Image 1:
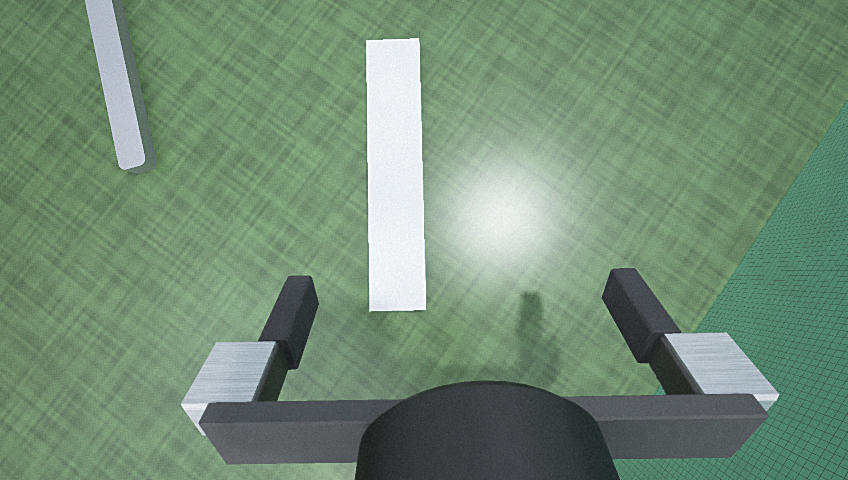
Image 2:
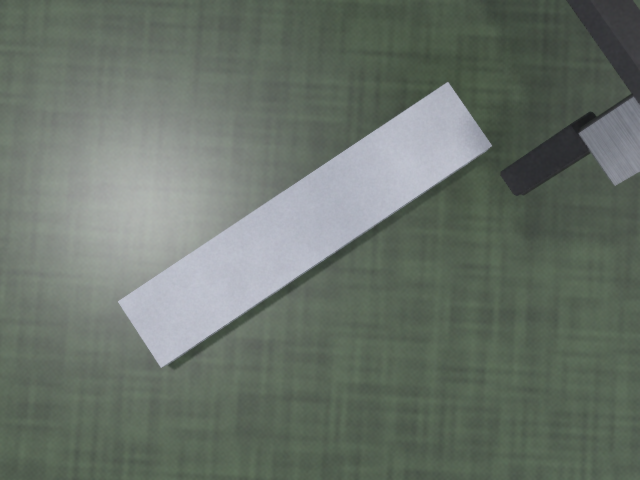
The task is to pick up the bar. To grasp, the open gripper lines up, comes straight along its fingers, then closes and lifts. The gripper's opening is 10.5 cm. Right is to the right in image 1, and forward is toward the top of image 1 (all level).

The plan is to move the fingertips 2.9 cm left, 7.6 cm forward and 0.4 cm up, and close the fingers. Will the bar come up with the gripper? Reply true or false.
false

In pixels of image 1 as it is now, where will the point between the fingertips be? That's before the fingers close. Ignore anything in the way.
(380, 82)

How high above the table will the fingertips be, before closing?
7.3 cm
